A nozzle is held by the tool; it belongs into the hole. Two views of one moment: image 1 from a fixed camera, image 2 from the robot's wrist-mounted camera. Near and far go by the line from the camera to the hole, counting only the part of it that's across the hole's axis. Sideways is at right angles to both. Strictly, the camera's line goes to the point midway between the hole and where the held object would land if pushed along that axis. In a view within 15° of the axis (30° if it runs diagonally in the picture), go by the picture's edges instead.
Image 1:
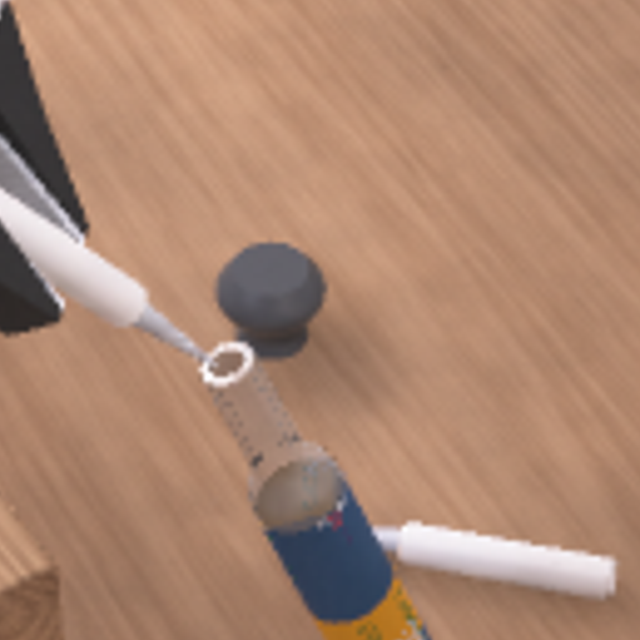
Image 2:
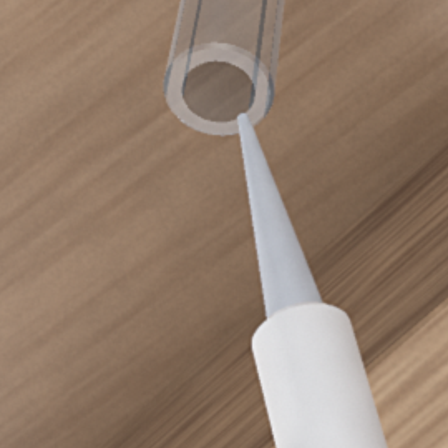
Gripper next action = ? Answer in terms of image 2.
Tilt the nozzle's tail end 17° left and 11° toward the camera, pivoting on its tip. Move the nozzle 2.7 mm left. Then guide it straight in.
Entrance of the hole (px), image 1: x=227, y=363
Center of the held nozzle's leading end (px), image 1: x=213, y=364
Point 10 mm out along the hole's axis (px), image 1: x=207, y=327
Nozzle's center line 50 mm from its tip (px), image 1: x=45, y=250
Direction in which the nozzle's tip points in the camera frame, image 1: [0.58, 0.48, 0.66]
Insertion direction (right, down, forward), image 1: [0.35, 0.73, 0.59]
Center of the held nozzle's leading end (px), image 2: x=242, y=116
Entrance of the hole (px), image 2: x=218, y=92
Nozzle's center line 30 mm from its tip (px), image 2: x=310, y=369
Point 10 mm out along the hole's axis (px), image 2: x=209, y=151
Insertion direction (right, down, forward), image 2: [0.04, -0.54, 0.84]
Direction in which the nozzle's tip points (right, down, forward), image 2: [-0.22, -0.70, 0.68]
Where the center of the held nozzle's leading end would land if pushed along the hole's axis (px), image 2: x=245, y=100
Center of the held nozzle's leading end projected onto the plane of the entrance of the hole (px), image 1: x=219, y=374
